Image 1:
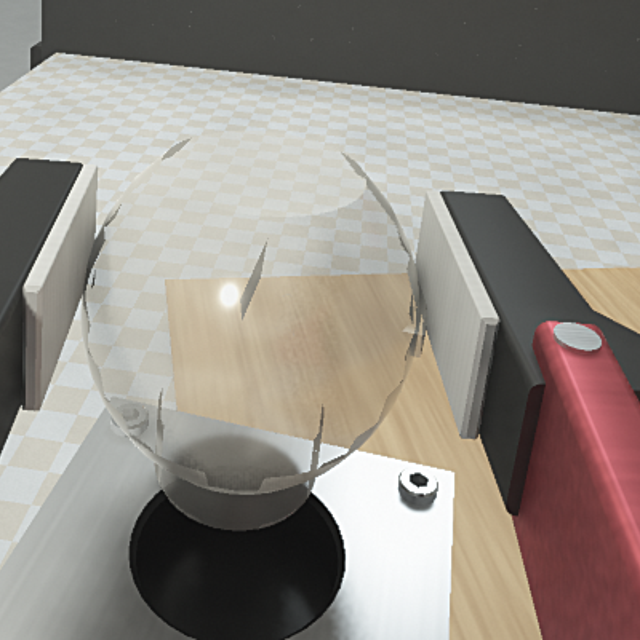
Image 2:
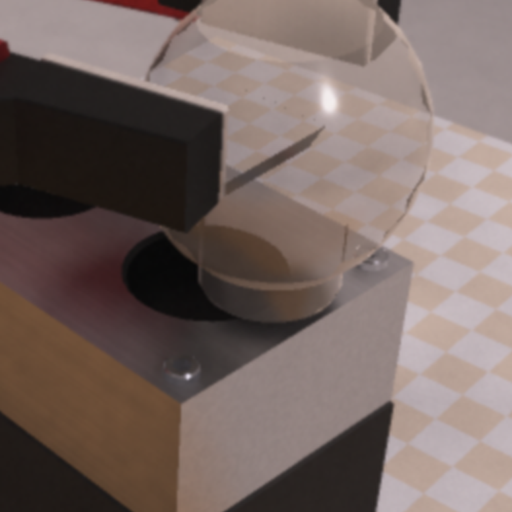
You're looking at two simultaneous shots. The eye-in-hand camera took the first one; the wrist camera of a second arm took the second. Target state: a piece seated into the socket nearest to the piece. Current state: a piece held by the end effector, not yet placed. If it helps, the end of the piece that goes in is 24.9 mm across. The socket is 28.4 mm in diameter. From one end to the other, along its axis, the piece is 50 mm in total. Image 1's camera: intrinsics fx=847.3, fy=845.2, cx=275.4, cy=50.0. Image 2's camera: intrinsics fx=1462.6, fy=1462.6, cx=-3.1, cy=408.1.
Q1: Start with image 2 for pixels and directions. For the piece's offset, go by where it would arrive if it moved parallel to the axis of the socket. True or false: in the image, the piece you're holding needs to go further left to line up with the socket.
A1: True
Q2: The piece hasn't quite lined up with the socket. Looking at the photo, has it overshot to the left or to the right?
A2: It has overshot to the right.
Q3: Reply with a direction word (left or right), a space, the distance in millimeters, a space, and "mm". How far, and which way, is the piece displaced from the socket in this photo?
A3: right 11.4 mm
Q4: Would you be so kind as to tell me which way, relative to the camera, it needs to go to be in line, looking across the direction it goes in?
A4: Away from the camera
